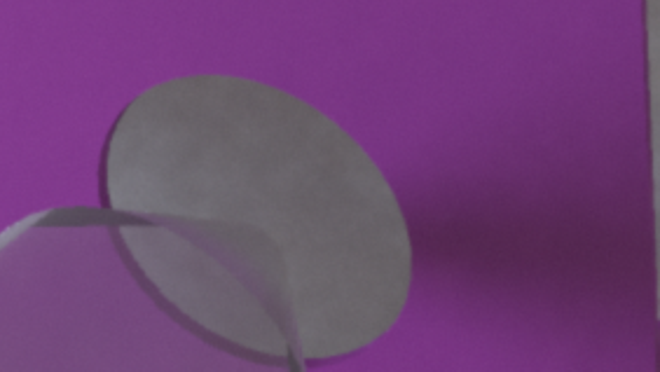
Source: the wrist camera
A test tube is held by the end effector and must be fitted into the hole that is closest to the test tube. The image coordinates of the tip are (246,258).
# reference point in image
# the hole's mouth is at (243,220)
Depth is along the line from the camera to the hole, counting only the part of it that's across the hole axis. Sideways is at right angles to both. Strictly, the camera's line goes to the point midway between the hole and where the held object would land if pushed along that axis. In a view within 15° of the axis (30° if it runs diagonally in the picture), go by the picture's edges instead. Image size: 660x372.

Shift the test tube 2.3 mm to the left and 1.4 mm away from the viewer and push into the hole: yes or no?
Yes. It's already straight, so go ahead.
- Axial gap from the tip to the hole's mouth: 6.9 mm
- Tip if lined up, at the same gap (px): (215,248)
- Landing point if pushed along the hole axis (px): (272,230)
